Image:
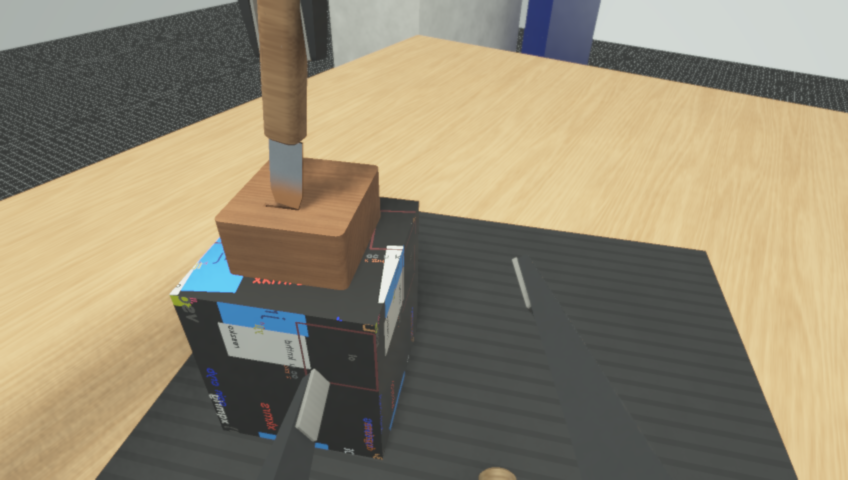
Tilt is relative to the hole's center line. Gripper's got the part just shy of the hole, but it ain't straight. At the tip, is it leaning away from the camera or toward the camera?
Away
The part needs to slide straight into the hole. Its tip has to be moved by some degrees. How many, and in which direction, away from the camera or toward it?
5 degrees, toward the camera.
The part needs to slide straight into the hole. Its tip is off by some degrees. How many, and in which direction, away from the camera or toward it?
5 degrees, away from the camera.
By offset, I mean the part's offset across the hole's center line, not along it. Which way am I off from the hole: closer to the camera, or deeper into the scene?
Closer to the camera.
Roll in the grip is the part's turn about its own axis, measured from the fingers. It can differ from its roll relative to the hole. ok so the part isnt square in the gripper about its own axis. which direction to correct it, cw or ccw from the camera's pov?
cw
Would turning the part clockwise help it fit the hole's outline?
No.
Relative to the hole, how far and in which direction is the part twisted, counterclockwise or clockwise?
It's twisted 7° clockwise.
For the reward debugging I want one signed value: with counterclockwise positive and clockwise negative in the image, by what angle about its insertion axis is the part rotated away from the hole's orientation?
-7°
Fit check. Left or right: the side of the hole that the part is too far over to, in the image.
Right
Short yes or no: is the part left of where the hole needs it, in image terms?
No
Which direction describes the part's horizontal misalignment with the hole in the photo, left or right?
Right
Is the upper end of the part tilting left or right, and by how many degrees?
Right, 7 degrees
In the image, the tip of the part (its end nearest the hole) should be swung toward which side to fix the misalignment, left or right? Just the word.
right
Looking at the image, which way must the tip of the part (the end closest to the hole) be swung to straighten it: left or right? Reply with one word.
right
